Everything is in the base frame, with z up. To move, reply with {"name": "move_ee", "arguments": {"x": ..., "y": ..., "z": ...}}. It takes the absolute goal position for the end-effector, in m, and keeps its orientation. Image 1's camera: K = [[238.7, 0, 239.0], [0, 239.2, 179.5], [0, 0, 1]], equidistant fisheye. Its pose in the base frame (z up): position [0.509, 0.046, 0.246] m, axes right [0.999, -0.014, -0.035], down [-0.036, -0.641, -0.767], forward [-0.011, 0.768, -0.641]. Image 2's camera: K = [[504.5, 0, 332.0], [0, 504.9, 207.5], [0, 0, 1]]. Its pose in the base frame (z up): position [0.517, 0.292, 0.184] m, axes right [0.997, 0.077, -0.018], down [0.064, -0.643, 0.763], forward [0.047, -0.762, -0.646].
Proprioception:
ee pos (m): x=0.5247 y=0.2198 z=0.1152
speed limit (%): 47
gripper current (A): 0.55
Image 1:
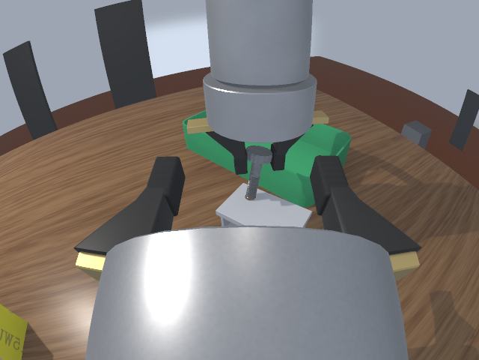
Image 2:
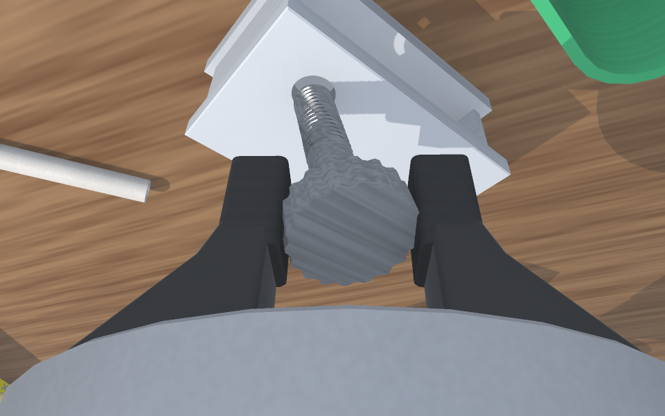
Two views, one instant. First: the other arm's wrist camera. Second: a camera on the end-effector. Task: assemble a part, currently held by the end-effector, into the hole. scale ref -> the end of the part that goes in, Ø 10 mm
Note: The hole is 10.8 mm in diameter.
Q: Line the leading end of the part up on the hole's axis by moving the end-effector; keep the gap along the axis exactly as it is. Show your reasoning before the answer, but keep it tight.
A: Now at x=0.5247 y=0.2198 z=0.1152
Move by x=0.0000 y=0.0012 z=0.0000
x: 0.5247 + 0.0000 = 0.5247
y: 0.2198 + 0.0012 = 0.2210
z: 0.1152 + 0.0000 = 0.1152
Answer: {"name": "move_ee", "arguments": {"x": 0.5247, "y": 0.2210, "z": 0.1152}}
